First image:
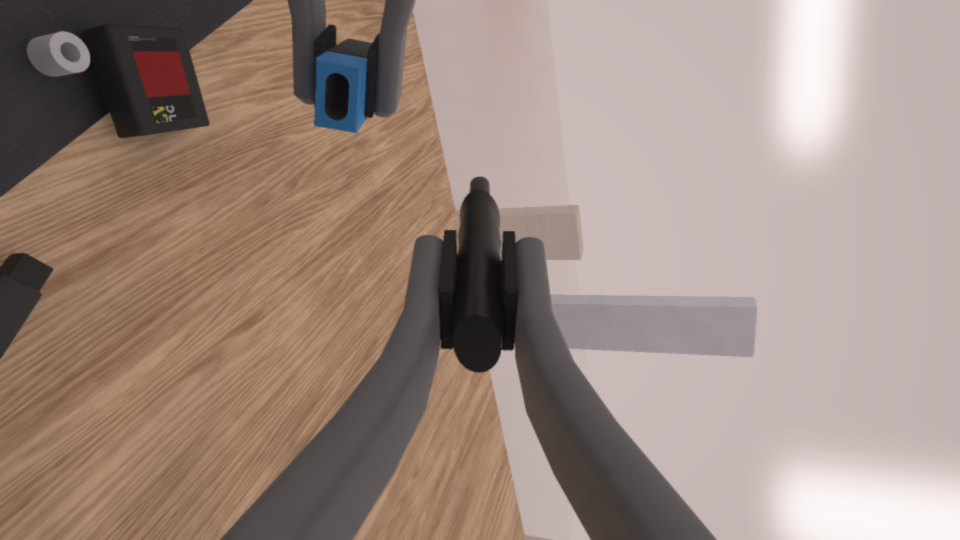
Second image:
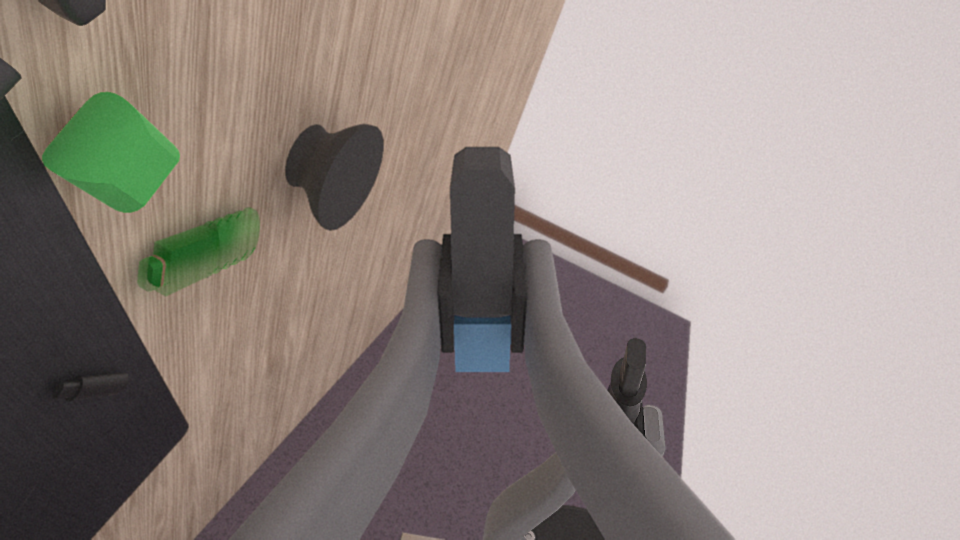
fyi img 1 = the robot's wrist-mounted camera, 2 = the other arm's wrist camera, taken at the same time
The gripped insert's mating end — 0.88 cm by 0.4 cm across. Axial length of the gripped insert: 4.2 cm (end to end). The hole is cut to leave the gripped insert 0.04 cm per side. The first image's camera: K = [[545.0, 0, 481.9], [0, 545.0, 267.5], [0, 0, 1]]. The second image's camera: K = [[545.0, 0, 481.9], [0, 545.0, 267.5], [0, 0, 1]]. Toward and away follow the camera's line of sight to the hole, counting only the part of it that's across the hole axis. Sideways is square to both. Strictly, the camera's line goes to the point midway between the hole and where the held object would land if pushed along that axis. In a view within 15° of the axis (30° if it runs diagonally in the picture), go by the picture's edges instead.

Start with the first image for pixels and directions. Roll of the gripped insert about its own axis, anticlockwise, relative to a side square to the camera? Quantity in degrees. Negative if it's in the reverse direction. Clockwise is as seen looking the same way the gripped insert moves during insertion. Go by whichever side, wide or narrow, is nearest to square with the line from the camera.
4
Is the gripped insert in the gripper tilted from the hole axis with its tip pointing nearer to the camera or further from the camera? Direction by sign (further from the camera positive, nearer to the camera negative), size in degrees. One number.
-10
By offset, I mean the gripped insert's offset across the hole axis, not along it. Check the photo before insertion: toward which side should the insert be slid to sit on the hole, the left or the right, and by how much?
The left, 34 mm
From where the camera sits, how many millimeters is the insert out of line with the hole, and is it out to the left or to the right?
34 mm, to the right
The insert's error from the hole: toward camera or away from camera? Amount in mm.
Away from camera, 5 mm.
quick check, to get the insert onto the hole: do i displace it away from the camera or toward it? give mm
toward the camera, 5 mm
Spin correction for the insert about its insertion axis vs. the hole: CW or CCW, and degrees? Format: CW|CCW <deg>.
CW 14
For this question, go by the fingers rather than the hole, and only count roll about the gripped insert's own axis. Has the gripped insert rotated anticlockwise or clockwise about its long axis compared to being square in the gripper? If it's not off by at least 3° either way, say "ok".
Anticlockwise
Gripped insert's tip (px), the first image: (480, 194)
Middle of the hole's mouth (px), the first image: (336, 97)
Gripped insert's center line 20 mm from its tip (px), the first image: (479, 254)
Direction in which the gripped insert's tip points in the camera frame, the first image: [0.01, -0.64, 0.77]
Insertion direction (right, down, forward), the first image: [-0.02, -0.49, 0.87]
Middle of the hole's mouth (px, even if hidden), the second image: (482, 347)
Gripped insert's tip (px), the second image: (636, 353)
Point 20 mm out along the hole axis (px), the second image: (482, 426)
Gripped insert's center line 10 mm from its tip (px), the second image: (628, 382)
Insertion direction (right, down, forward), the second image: [0.00, -0.86, -0.51]
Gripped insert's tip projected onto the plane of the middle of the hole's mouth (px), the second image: (644, 309)
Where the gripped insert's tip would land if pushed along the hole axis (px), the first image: (479, 176)
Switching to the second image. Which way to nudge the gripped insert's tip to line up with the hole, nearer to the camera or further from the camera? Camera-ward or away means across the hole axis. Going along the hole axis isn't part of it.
Nearer
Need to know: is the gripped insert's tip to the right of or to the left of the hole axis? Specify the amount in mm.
29 mm right
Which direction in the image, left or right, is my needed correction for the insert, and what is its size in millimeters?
Left, 29 mm
